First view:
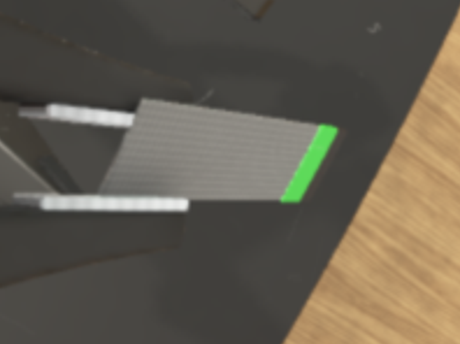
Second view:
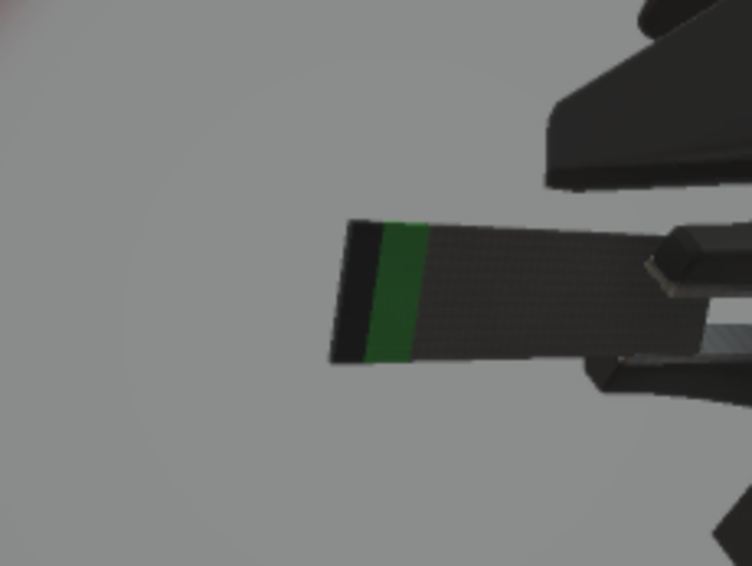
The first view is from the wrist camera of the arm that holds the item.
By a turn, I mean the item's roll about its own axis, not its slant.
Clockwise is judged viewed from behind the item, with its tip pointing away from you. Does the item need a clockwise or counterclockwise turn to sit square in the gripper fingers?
Counterclockwise
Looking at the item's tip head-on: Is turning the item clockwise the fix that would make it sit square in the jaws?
Yes
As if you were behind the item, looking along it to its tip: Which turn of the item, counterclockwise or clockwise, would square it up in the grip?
Counterclockwise
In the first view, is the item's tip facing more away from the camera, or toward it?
Away
